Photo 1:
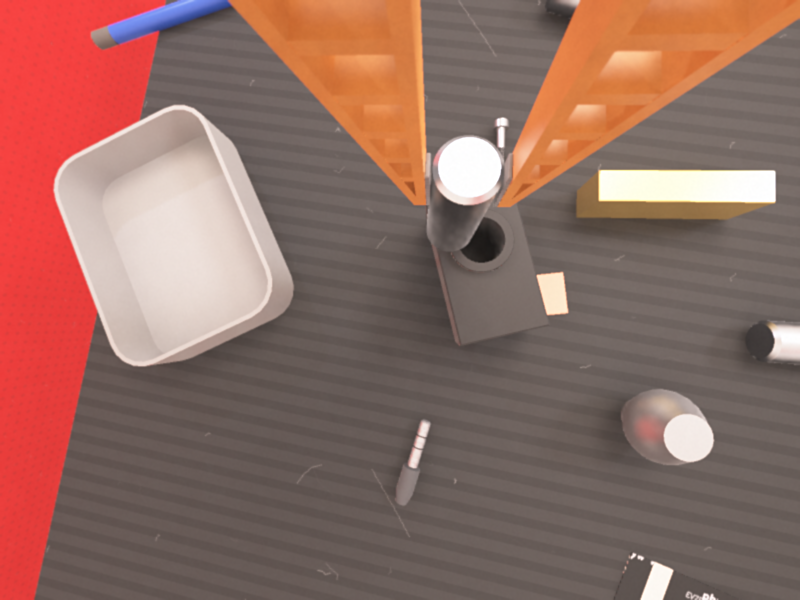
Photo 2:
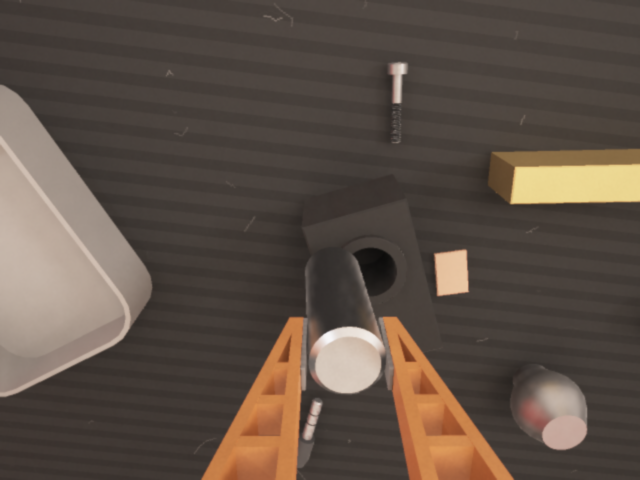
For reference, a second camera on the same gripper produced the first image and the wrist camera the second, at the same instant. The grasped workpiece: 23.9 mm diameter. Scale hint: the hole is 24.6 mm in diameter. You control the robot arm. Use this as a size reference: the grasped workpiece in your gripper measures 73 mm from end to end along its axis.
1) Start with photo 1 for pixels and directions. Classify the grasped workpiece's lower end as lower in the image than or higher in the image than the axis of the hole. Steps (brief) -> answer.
Tip at [449, 229], hole at [481, 239]
Gap along the axis ≈ 5.2 mm
Pushed straight in, it lands at [448, 232]
Its miss has a component of 8.3 px toward the top of the picture
Scale that way ≈ 1.87 px/mm
Offset = 8.3 / 1.87 = 4.4 mm
Final answer: Higher

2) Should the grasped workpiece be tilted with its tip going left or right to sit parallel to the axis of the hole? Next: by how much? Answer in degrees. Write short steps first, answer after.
Tip at [449, 229]
50 mm back along its center line: [460, 193]
If it were straight, that would be at [454, 198]
The difference has a component of 6.4 px right
At about 2.62 px/mm, that's 6.4 / 2.62 = 2.4 mm
Its rear end leans asin(2.4 / 50) = 3° that way, so its tip points left
Final answer: 3° right

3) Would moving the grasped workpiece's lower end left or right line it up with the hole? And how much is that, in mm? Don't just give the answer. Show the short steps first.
Tip at [449, 229], hole at [481, 239]
Gap along the axis ≈ 5.2 mm
Pushed straight in, it lands at [448, 232]
Its miss has a component of 32.6 px left
Scale that way ≈ 1.91 px/mm
Offset = 32.6 / 1.91 = 17.1 mm
Final answer: 17.1 mm right

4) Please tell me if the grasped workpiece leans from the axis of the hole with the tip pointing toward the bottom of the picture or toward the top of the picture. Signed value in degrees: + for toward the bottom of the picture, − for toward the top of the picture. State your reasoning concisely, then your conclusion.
Tip at [449, 229]
50 mm back along its center line: [460, 193]
If it were straight, that would be at [454, 198]
The difference has a component of 4.5 px toward the top of the picture
At about 2.54 px/mm, that's 4.5 / 2.54 = 1.8 mm
Its rear end leans asin(1.8 / 50) = 2° that way, so its tip points toward the bottom of the picture
Final answer: 2

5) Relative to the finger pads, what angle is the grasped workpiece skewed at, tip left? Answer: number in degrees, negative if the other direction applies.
3

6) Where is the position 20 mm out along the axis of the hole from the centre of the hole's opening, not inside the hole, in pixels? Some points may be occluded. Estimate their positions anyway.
[486, 230]

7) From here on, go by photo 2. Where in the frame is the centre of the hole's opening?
[369, 272]

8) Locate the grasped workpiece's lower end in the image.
[332, 270]

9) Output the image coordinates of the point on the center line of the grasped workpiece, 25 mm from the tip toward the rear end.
[336, 295]

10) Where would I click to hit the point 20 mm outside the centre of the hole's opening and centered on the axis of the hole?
[374, 293]

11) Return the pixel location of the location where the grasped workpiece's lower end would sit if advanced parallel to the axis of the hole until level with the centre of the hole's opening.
[331, 265]

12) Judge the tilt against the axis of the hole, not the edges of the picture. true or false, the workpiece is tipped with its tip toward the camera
false
